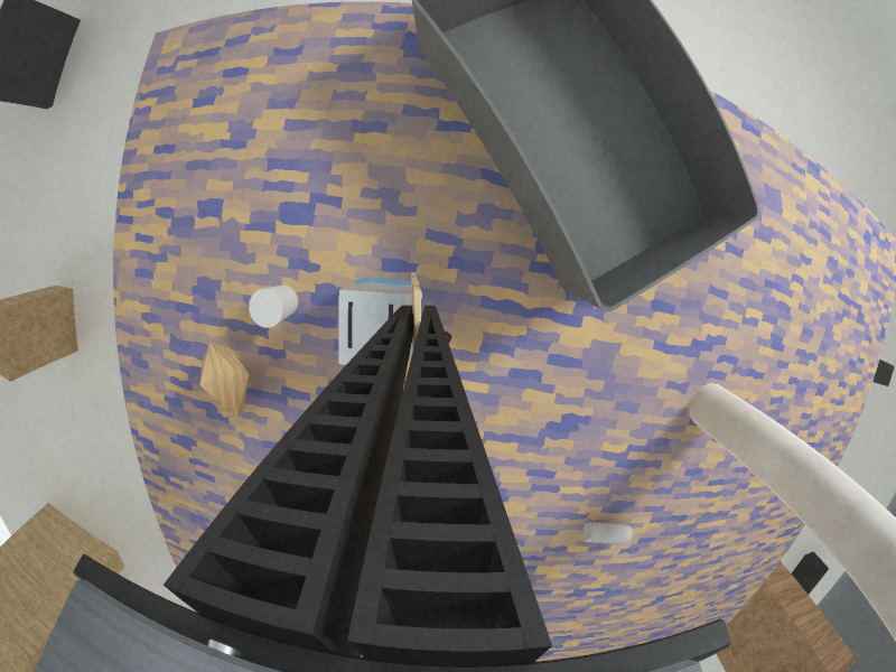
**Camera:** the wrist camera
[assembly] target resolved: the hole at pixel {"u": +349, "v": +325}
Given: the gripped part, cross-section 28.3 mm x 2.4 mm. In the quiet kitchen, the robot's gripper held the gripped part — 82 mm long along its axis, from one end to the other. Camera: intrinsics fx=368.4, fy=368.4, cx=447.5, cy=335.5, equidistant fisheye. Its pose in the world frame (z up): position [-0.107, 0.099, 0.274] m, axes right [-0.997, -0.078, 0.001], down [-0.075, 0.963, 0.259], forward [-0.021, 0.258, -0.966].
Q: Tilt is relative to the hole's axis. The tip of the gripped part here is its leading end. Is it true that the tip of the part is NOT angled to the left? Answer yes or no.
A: no
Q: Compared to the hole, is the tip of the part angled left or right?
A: Left.
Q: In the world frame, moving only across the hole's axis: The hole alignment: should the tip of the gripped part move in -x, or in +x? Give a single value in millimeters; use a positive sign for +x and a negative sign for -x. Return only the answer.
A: 37.3
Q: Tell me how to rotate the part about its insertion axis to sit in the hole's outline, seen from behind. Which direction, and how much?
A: Clockwise, 3 degrees
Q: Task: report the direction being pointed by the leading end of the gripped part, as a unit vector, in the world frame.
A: [0.11, 0.02, -0.99]
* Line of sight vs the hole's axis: 20 degrees
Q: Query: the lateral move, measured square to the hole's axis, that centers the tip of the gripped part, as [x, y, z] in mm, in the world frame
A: [37.3, 19.8, 0.0]
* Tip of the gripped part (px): [412, 297]
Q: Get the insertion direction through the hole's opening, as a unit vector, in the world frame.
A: [0.00, 0.00, -1.00]
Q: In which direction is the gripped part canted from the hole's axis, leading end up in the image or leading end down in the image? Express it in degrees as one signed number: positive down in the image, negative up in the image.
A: 0
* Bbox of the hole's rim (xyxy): [347, 301, 352, 348]
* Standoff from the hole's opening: 4.0 mm
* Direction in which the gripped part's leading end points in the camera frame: [-0.11, -0.25, 0.96]
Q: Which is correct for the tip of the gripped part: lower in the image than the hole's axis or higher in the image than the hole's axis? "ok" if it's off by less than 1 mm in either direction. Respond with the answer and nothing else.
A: Higher
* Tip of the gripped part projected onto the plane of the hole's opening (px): [413, 296]
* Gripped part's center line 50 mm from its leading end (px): [415, 314]
